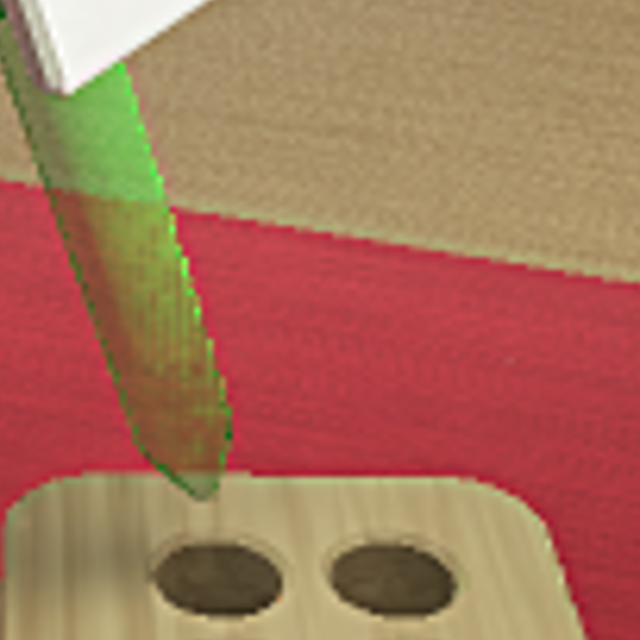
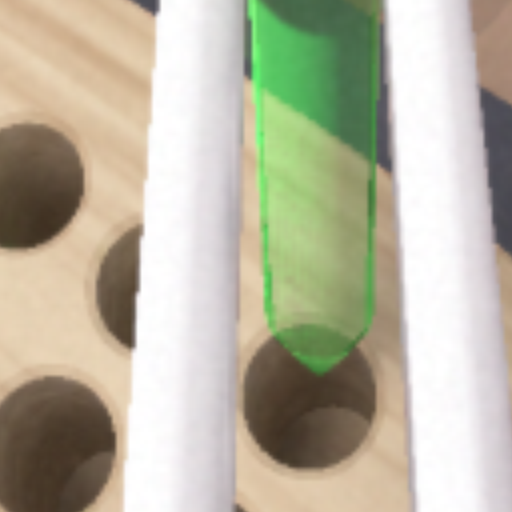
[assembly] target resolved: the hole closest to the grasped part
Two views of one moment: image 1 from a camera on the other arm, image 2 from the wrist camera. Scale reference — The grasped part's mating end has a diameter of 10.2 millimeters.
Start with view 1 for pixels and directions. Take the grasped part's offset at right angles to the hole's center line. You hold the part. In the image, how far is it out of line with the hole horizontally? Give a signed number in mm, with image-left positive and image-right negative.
+2.0 mm

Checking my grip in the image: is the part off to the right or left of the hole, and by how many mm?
Left, 2.0 mm

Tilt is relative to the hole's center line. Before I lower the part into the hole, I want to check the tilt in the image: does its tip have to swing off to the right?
No

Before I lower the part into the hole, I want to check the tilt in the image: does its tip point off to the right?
Yes

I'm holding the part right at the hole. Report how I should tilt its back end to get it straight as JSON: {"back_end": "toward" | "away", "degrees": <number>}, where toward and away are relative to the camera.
{"back_end": "away", "degrees": 11}
